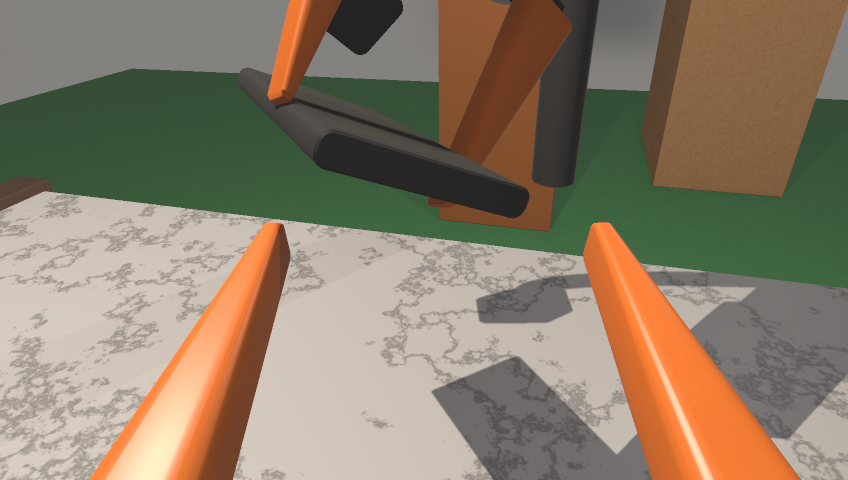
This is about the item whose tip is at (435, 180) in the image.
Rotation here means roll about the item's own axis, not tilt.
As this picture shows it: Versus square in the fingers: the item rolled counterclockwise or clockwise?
Counterclockwise
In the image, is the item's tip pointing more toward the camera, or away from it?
Toward
